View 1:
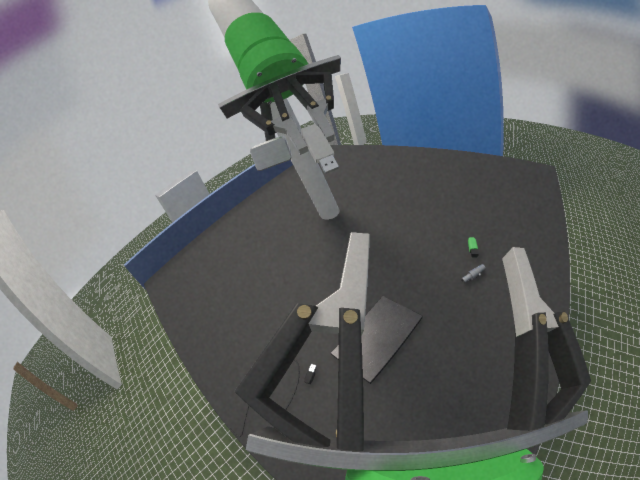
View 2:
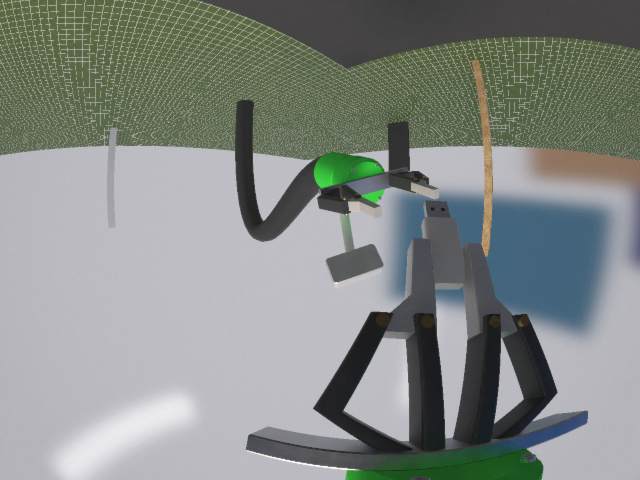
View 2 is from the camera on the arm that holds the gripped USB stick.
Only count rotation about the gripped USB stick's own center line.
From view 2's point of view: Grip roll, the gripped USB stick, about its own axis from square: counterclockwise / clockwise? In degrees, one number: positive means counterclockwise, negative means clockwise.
5
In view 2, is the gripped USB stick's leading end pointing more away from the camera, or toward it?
Away
